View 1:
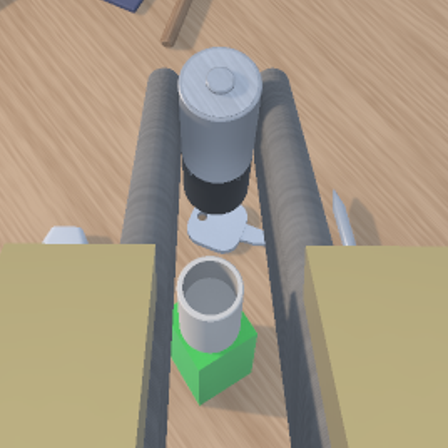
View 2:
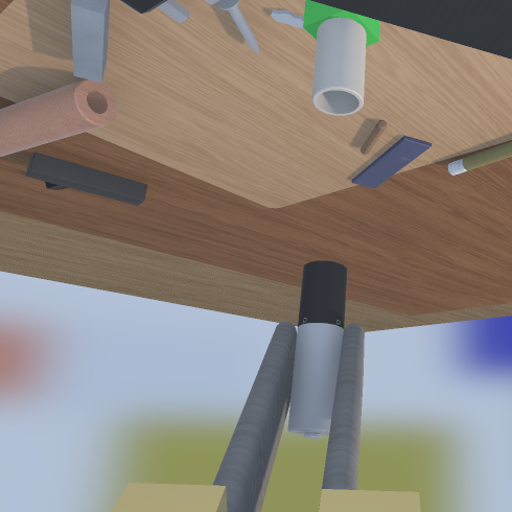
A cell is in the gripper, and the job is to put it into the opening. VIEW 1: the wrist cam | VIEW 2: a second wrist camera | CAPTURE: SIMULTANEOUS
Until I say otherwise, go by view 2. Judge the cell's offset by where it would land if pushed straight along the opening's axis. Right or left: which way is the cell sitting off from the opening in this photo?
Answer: left
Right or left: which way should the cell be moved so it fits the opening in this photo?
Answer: right
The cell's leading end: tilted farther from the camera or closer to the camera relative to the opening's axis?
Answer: farther
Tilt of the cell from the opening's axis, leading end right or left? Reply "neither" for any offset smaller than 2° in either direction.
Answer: neither
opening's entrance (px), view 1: [210, 287]
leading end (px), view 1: [215, 184]
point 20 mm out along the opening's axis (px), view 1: [210, 260]
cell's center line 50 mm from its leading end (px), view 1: [220, 82]
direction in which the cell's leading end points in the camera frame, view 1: [0.02, 0.48, 0.88]
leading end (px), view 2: [325, 268]
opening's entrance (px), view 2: [337, 102]
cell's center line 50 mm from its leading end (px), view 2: [313, 432]
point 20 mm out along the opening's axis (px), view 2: [334, 151]
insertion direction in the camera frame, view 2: [0.03, -0.94, 0.35]
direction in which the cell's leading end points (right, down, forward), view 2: [0.03, -0.89, 0.45]
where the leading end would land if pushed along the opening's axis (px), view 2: [335, 103]
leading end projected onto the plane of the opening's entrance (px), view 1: [213, 284]
